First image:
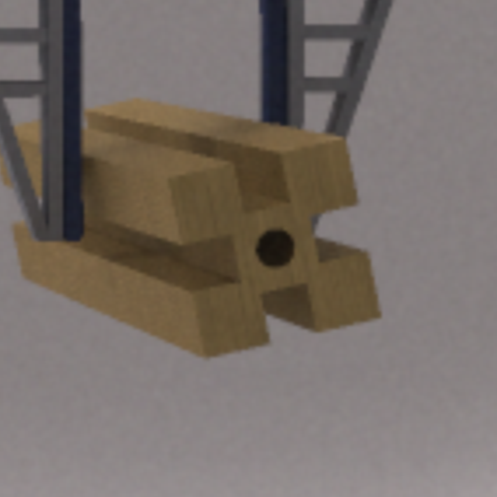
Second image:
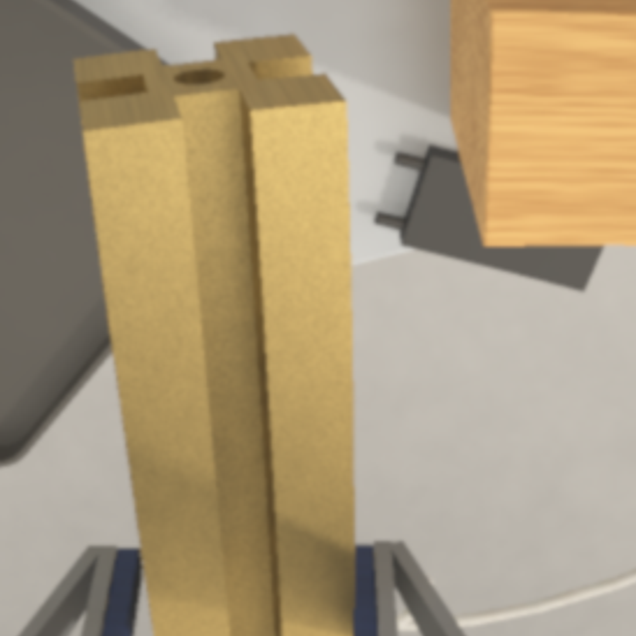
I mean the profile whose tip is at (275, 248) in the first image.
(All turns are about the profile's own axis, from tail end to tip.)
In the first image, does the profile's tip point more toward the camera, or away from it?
Toward

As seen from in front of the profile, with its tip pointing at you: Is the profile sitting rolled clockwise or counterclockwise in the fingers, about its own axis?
Counterclockwise

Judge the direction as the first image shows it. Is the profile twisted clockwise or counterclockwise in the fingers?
Counterclockwise

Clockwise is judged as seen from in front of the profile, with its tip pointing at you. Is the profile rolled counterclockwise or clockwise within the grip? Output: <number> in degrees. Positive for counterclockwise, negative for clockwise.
11.5

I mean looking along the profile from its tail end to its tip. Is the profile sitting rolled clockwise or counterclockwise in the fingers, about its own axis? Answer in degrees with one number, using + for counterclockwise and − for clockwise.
-11.5
